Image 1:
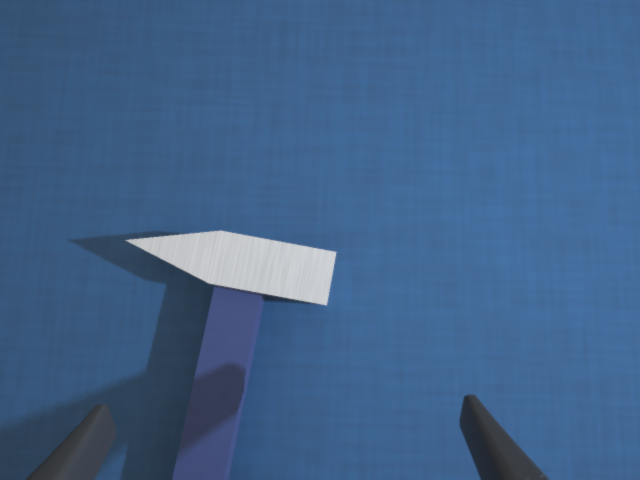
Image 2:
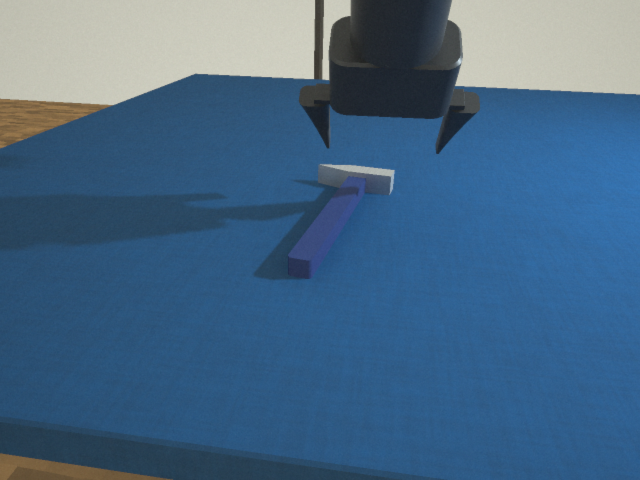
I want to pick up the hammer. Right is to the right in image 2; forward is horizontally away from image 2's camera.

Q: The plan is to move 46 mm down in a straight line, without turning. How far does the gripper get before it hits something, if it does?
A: All the way
